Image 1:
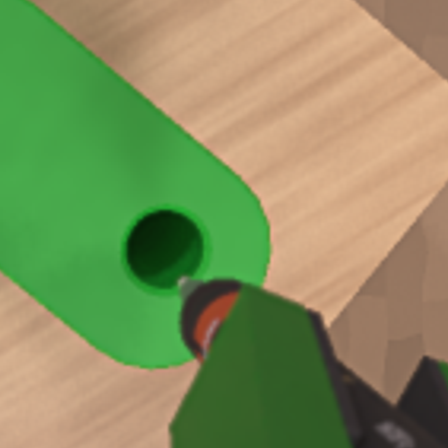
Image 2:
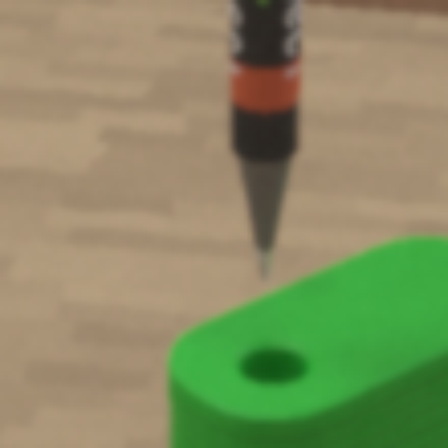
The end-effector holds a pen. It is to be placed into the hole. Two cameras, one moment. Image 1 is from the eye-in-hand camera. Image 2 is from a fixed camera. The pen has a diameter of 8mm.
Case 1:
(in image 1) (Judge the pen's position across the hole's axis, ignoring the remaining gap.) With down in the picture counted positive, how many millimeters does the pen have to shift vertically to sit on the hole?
-1.2 mm

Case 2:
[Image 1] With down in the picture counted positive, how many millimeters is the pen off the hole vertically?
1.2 mm

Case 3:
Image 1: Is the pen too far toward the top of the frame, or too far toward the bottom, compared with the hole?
Too far toward the bottom
